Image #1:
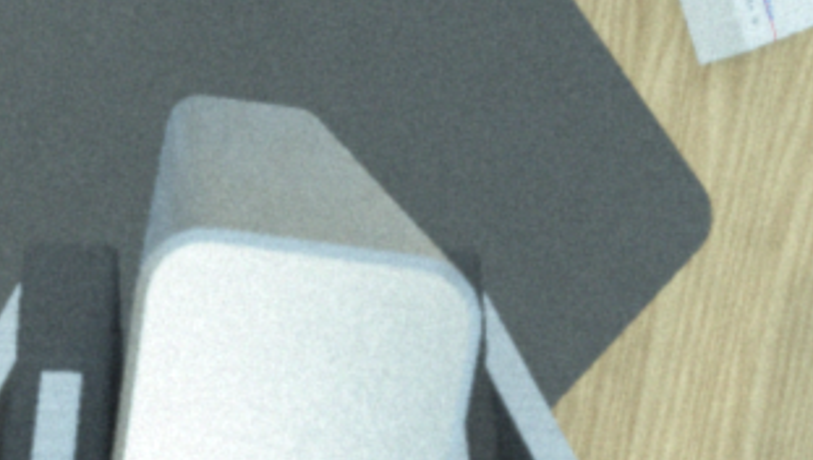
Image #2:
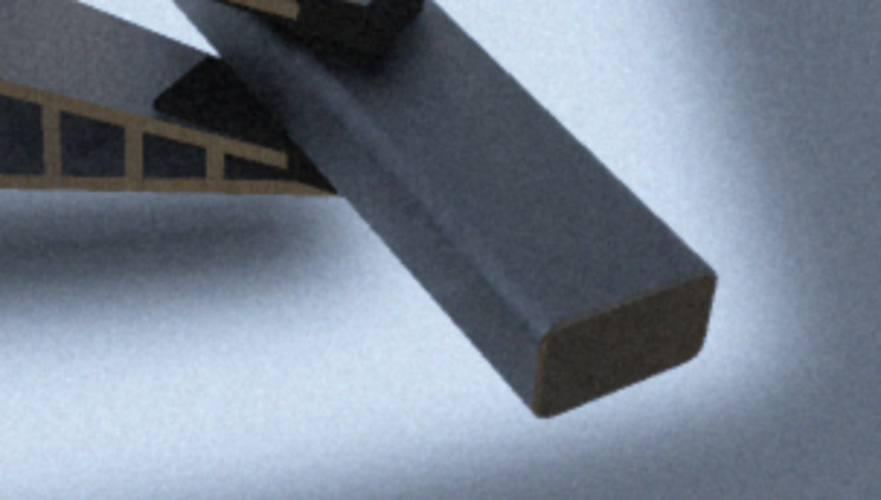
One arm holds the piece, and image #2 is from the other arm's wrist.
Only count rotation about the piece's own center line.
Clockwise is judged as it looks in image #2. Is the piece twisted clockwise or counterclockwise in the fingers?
counterclockwise
